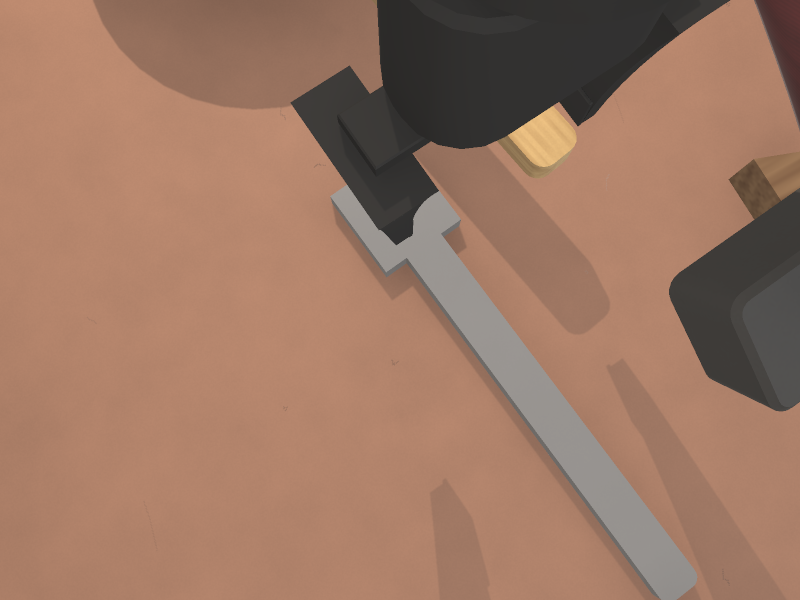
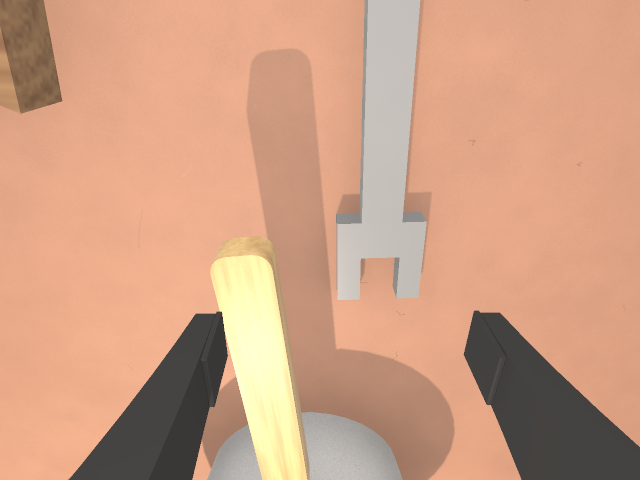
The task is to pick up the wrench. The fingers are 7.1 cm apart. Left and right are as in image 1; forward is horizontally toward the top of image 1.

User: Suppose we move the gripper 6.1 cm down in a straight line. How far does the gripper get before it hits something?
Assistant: About 3.0 cm
